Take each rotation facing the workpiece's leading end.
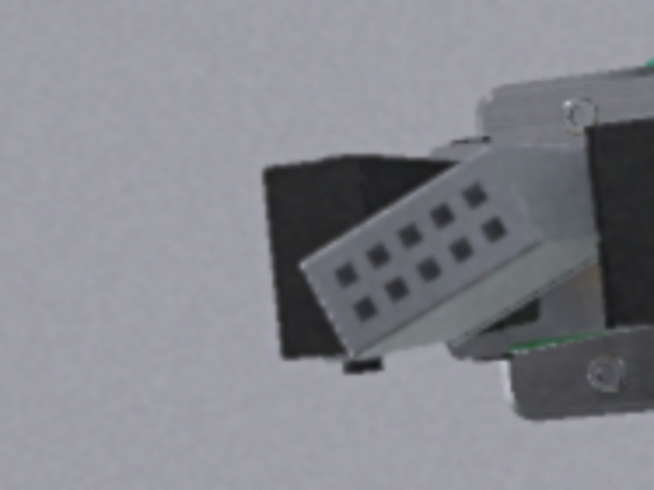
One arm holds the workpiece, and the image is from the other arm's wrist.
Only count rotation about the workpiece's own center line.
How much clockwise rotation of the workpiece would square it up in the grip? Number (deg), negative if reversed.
24.2
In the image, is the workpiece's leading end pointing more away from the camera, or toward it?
toward
